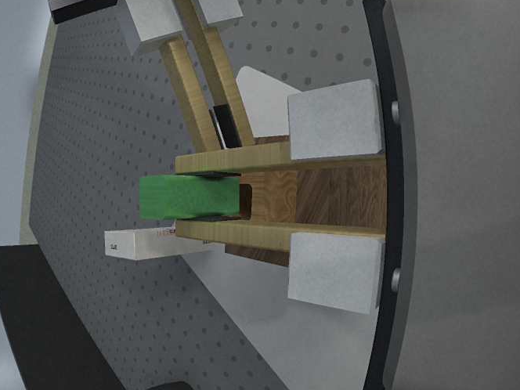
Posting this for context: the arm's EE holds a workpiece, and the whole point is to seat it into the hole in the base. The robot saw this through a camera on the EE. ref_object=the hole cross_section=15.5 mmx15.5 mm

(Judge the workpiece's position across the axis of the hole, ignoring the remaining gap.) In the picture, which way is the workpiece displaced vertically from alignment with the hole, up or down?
Up
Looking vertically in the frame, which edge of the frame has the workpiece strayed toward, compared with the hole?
The top edge
